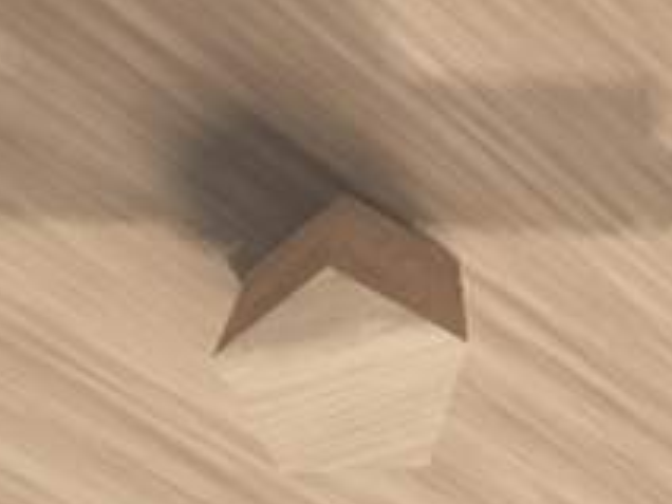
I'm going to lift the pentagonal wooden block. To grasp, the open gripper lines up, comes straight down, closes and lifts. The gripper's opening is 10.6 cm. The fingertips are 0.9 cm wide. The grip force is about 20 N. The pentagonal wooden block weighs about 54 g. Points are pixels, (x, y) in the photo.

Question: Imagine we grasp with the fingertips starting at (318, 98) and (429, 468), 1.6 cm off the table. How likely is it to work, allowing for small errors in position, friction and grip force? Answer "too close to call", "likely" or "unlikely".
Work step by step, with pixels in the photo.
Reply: Way in: clear.
The fingers overlap it by 2.7 cm from their tips.
Width at the pads: 5.4 cm
Once gripped, the pads press on it about 20° from head-on.
Weight: about 54 g
Center of mass: (350, 336), 0.9 cm horizontally from the middle of where it's gripped
The pads can hold that.
Answer: likely
